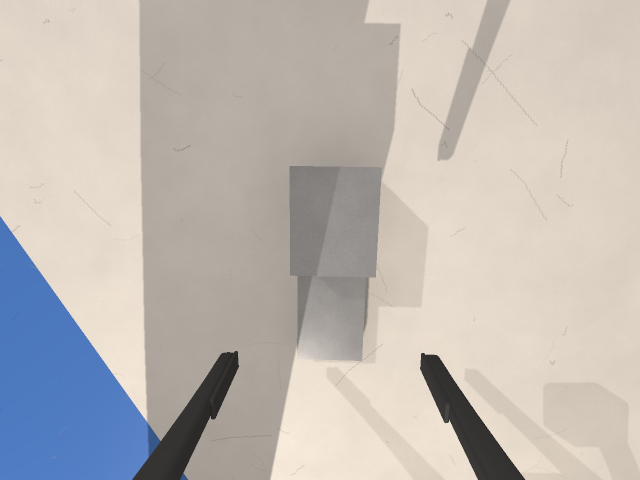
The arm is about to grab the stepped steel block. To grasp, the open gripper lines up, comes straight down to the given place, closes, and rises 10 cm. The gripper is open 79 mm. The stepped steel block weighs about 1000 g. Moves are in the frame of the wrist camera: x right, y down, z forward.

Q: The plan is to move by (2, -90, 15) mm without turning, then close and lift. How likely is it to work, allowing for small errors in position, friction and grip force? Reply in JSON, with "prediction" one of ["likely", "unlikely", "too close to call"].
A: {"prediction": "too close to call"}

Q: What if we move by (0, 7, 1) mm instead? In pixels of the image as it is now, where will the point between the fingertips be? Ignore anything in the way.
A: (328, 374)

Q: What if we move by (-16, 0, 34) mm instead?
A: (297, 336)
